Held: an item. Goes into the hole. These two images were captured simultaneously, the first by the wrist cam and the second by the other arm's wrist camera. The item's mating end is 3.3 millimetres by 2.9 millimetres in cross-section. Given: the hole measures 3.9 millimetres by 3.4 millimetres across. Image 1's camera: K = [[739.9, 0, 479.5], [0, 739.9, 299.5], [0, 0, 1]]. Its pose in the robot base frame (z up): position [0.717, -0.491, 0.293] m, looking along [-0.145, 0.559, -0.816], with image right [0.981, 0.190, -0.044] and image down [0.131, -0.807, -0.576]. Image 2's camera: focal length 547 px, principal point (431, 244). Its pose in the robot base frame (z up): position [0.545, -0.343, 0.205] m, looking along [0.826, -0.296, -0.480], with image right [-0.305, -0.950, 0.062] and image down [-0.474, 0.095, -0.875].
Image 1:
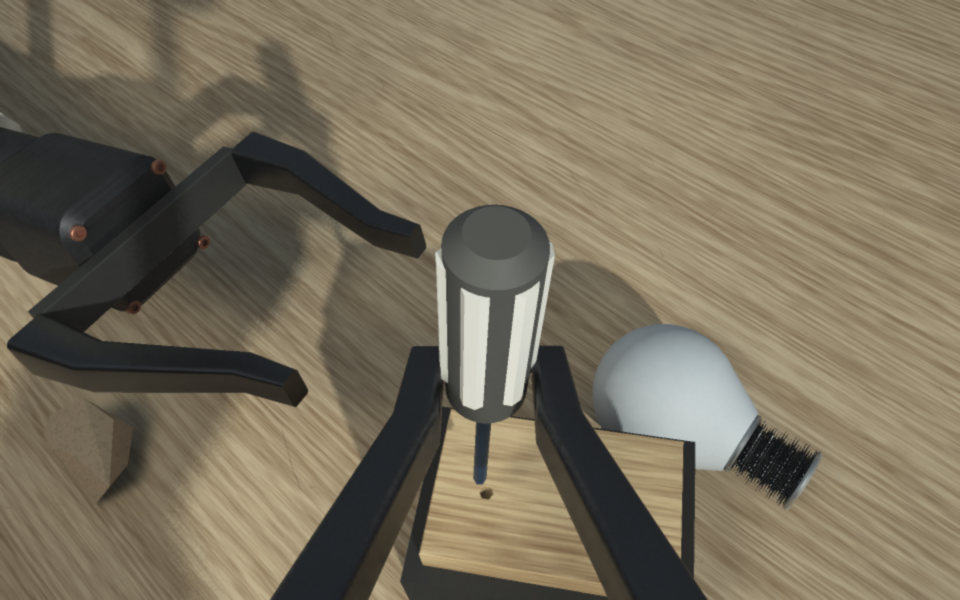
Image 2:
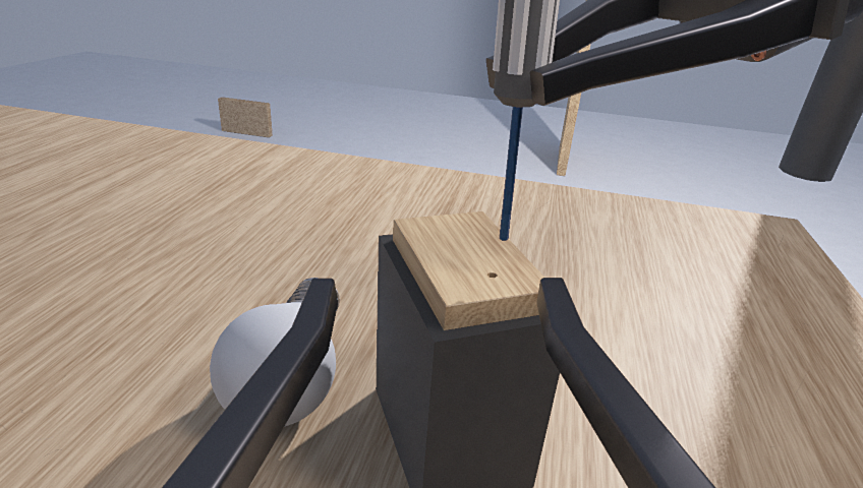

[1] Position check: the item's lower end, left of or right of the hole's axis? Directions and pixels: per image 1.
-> left
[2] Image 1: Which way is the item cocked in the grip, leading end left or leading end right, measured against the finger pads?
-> left
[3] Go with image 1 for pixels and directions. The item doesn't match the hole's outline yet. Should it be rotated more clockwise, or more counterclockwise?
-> It should be rotated more clockwise.
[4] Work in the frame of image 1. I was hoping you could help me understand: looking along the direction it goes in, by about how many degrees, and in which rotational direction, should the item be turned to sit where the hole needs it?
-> 10° clockwise
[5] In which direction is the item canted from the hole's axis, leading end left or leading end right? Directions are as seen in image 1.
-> left
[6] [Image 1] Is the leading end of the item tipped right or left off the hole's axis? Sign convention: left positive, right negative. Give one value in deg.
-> 4
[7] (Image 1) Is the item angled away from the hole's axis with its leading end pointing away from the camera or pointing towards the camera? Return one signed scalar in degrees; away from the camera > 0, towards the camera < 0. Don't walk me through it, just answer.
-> 1
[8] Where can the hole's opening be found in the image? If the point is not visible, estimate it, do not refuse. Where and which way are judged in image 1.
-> (486, 492)
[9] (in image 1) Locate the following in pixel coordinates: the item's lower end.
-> (479, 479)
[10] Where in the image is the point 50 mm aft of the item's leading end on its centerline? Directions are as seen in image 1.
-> (486, 385)
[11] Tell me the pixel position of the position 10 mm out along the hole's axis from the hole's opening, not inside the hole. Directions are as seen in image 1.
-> (484, 478)
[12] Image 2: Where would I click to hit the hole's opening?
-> (492, 275)
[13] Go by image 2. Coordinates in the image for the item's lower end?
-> (503, 239)
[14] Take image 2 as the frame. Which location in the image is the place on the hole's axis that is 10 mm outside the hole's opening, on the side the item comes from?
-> (495, 251)
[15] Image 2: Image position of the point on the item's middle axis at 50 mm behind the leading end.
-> (519, 93)
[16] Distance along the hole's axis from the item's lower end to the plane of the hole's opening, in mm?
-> 15 mm
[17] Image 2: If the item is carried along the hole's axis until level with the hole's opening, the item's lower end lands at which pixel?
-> (498, 275)
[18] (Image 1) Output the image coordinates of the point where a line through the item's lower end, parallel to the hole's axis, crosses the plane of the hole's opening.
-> (482, 500)
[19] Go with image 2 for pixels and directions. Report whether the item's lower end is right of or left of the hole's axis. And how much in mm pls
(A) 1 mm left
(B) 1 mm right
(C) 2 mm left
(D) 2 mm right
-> D
